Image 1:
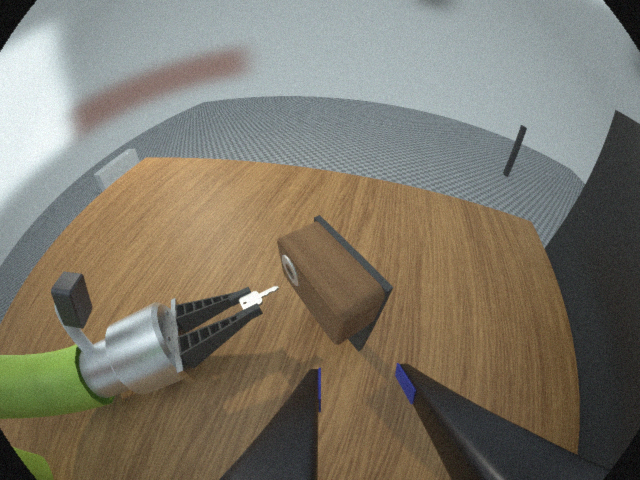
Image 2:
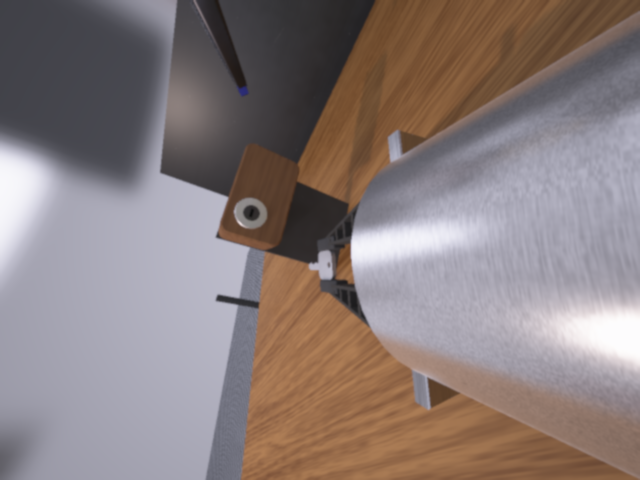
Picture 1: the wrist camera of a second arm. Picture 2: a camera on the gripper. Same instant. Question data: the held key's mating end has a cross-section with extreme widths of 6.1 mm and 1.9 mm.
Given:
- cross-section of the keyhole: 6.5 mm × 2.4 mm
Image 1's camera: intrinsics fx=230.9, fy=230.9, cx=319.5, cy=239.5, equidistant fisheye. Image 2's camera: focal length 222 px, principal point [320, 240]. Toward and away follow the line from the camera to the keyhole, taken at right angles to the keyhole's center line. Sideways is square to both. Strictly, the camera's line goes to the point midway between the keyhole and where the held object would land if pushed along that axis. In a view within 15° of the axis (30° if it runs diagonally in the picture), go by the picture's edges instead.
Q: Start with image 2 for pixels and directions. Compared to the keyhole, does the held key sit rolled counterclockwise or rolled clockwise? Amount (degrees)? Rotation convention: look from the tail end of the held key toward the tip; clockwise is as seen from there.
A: Can't tell exactly from this view: probably between 2 degrees counterclockwise and 30 degrees counterclockwise. I'd look again from closer, or from another side.
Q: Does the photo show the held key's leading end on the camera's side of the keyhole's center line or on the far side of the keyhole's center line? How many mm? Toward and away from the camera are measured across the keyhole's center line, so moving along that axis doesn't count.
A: 23.3 mm to the far side
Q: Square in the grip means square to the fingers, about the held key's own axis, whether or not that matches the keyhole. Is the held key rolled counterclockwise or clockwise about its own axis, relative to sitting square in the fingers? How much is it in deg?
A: Hard to tell from this view: probably between 17 degrees clockwise and 11 degrees counterclockwise. I'd look again from closer, or from another side.
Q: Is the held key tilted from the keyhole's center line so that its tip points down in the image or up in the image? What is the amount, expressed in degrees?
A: 0 degrees
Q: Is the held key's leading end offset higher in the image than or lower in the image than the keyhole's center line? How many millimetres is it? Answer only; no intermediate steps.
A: 55.3 mm lower
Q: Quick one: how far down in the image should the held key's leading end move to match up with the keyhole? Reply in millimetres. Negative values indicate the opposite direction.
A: -55.3
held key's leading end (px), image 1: [278, 287]
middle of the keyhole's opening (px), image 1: [289, 271]
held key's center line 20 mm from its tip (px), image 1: [259, 297]
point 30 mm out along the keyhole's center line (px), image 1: [250, 290]
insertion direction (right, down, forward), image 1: [0.83, -0.40, 0.39]
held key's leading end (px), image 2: [309, 266]
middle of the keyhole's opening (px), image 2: [251, 212]
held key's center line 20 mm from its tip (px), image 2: [321, 265]
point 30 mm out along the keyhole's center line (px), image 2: [259, 201]
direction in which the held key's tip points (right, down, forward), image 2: [-0.44, 0.13, 0.89]
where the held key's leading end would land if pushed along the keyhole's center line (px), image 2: [308, 266]
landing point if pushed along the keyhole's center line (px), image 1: [281, 285]
